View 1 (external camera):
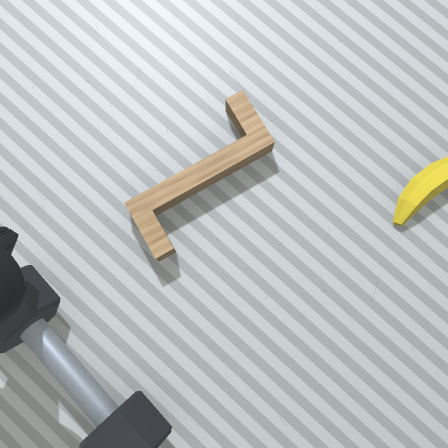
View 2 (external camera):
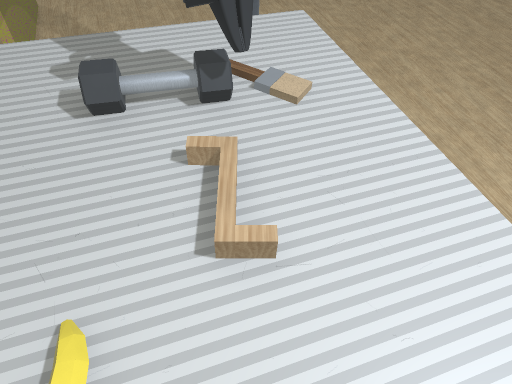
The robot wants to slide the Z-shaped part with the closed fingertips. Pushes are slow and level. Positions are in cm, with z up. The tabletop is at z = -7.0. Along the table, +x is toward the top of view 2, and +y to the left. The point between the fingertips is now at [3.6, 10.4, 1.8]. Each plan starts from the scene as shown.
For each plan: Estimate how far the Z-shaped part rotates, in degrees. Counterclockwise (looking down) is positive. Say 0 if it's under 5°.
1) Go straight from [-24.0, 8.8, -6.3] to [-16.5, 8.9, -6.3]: 13
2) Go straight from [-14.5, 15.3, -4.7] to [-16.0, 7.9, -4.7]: 29
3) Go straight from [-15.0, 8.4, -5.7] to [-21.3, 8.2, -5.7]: -10
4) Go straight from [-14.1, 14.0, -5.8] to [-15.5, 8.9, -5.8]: 22
